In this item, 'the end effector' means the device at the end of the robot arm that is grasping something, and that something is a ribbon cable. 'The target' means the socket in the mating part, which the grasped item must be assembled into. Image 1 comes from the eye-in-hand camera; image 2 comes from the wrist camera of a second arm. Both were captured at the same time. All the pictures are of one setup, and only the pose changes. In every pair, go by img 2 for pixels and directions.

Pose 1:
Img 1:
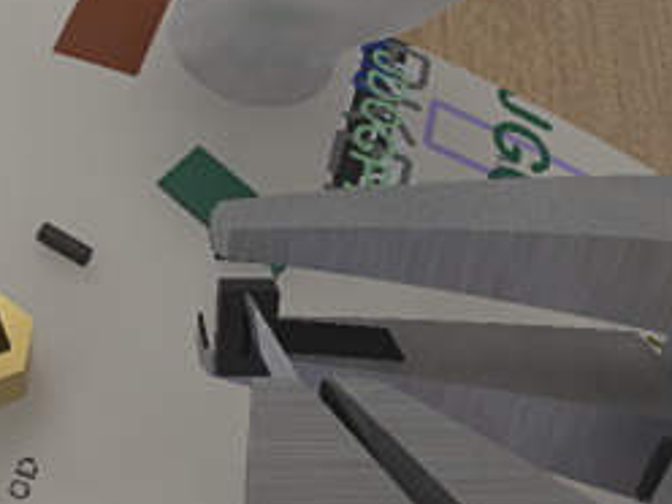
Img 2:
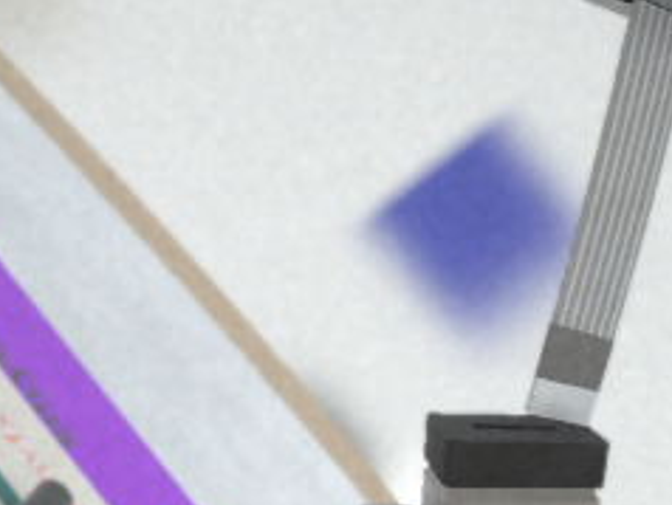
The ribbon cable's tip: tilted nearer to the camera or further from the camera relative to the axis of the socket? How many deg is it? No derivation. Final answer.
Nearer, 5 degrees
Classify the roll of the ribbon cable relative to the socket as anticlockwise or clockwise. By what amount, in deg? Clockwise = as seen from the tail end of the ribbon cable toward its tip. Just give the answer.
Anticlockwise, 12 degrees
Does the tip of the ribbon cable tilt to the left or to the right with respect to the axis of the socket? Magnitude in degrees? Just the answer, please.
Left, 11 degrees
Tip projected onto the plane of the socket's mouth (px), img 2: (555, 428)

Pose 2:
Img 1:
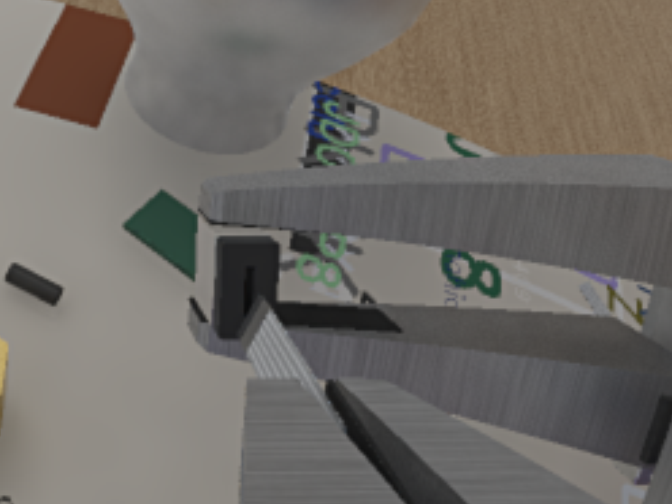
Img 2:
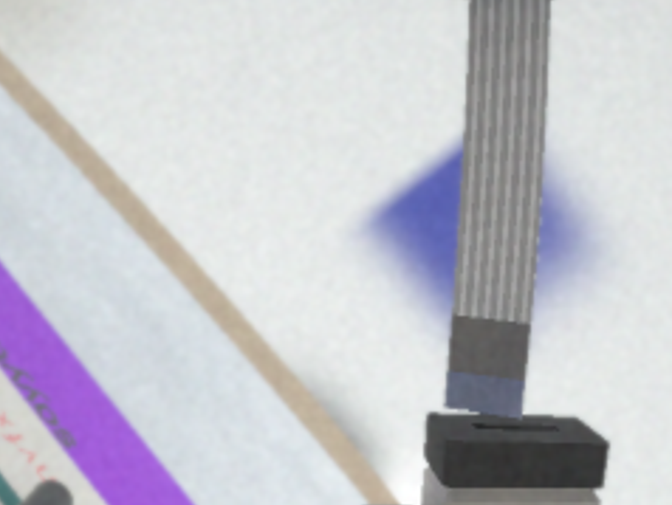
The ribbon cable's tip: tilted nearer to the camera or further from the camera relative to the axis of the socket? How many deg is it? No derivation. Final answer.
Nearer, 6 degrees
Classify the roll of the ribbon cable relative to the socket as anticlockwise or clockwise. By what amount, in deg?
Clockwise, 26 degrees
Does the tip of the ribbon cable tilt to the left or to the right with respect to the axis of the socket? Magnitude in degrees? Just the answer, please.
Left, 1 degree
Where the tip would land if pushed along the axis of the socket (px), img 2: (481, 426)

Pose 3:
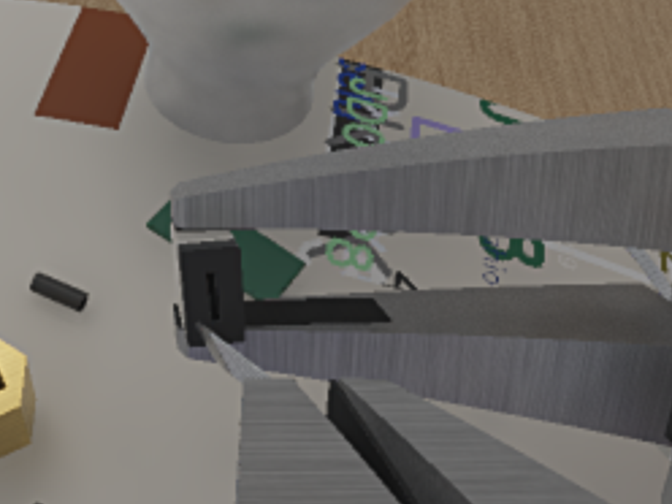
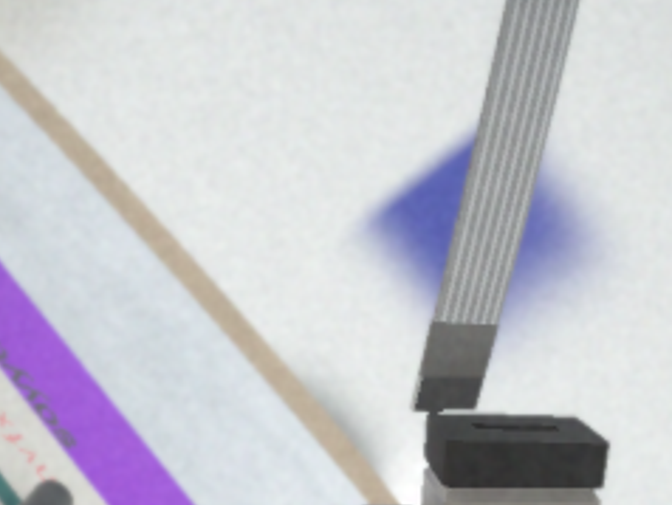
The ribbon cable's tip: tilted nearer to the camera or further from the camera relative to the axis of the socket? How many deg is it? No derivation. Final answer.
Further, 6 degrees
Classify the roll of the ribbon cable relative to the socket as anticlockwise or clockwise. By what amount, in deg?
Anticlockwise, 23 degrees
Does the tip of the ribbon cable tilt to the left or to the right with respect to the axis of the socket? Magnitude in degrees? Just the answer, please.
Left, 11 degrees
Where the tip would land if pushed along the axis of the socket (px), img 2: (442, 421)

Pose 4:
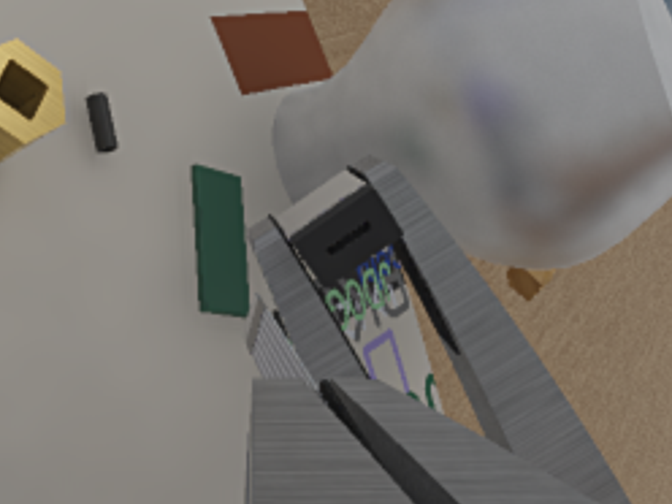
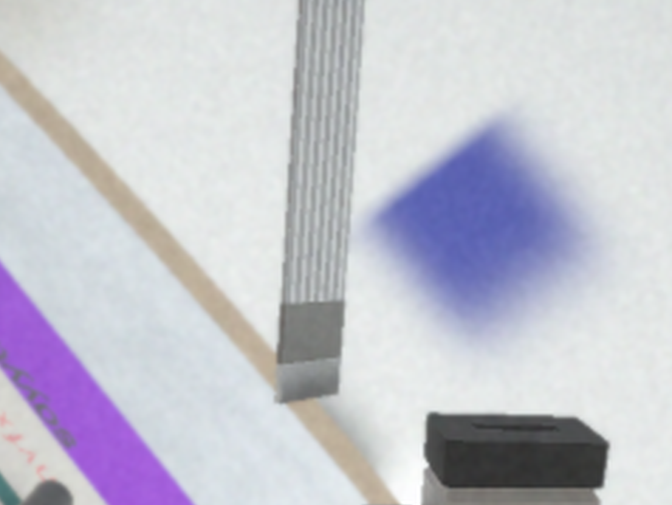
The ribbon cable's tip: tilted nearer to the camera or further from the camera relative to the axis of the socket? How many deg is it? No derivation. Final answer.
Nearer, 1 degree
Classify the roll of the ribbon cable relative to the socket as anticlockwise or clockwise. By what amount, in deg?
Anticlockwise, 40 degrees
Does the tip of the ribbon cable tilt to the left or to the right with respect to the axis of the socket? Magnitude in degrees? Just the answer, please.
Left, 3 degrees
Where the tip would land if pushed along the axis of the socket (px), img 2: (307, 426)

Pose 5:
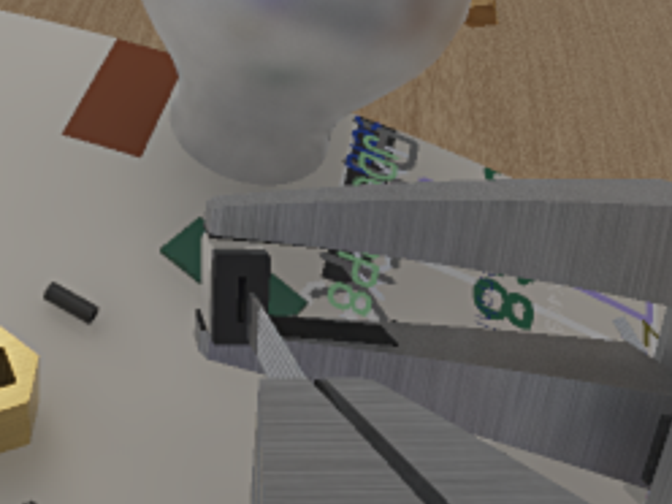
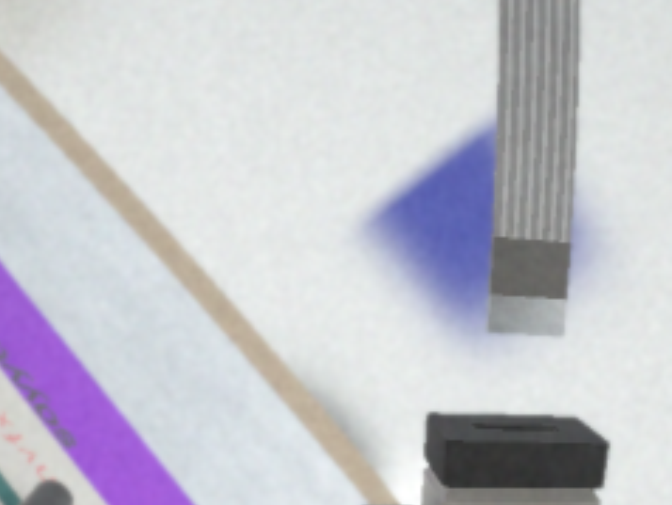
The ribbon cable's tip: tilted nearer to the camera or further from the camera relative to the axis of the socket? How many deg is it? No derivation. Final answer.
0 degrees
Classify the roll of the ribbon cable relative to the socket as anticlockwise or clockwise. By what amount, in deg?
0 degrees
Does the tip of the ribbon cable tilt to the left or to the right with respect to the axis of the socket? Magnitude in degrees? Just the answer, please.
0 degrees
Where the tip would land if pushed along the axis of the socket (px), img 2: (516, 427)

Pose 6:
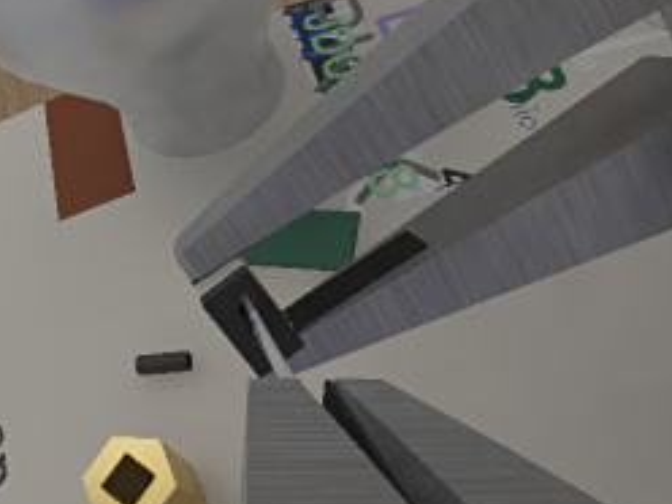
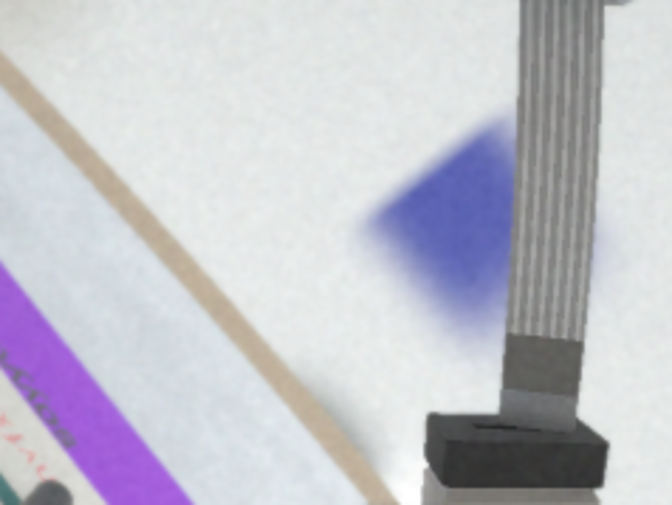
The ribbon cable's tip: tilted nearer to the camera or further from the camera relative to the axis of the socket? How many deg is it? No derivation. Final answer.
0 degrees
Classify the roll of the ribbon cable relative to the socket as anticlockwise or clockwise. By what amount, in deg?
Clockwise, 18 degrees
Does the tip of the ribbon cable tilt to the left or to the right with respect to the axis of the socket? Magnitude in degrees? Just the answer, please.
0 degrees
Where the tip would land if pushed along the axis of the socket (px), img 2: (535, 429)
